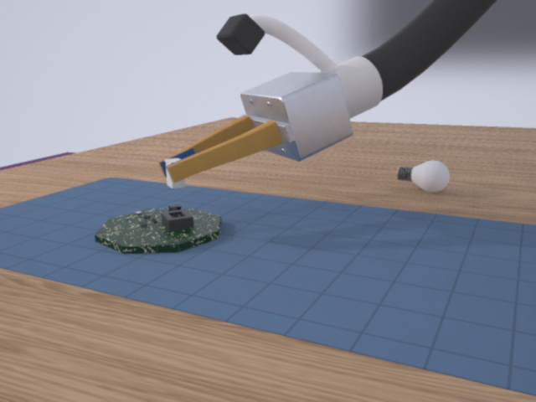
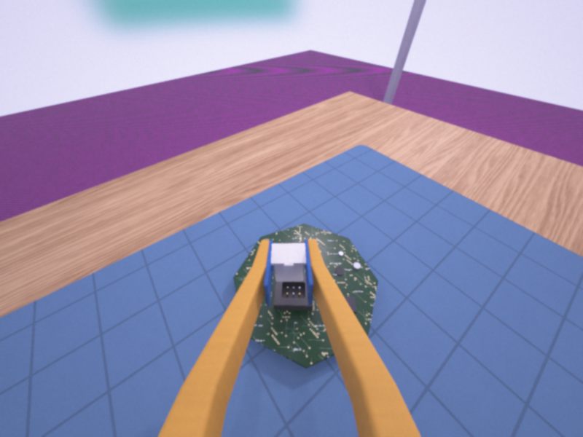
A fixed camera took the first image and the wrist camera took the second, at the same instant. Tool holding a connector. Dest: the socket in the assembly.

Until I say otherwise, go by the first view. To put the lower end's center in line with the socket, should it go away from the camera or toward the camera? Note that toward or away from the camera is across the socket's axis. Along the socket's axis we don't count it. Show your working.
The first view: lower end at (175, 186), socket at (177, 214)
The second view: lower end at (289, 272), socket at (293, 289)
Let g be the gap along the axis, d the offset away from the first view's camera, and s the offset to the right in the first view
s ≈ 0.6 mm
In the first view it looks 23.5 mm out along the axis: 0.96 g + 0.28 d = 23.5
In the second view it looks -2.4 mm across the axis (right is positive): 0.96 d - 0.27 s = -2.4
Solving: g = 25.2 mm, d = -2.3 mm
Answer: Away

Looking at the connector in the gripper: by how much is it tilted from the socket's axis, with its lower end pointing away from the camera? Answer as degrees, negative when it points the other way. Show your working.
If it were straight, the connector would be seen about 77° from end-on
It's seen about 77° from end-on
Its tail end leans 77 - 77 = 0°
Answer: 0

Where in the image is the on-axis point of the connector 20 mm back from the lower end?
(174, 162)

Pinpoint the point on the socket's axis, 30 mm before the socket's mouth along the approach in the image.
(174, 180)

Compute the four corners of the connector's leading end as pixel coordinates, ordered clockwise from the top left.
(166, 185), (179, 183), (185, 187), (172, 189)

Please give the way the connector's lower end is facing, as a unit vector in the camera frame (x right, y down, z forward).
[0.01, 0.96, 0.26]

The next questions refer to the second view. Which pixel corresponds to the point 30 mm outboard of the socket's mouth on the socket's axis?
(293, 269)

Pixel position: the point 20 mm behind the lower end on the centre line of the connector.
(288, 254)

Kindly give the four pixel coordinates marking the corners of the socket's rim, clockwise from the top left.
(282, 281), (305, 281), (305, 298), (281, 297)

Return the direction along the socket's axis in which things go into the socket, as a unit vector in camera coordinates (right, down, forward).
[0.01, 0.64, 0.77]

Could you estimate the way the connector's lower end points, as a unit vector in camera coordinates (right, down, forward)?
[0.01, 0.64, 0.77]

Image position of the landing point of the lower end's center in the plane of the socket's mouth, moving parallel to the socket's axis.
(290, 289)

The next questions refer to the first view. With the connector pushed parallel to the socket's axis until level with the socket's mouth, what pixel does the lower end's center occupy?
(177, 215)

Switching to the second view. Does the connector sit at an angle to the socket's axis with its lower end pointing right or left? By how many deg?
0 deg

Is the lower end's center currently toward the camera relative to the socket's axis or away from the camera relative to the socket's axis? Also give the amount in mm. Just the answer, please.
Away, 0.1 mm
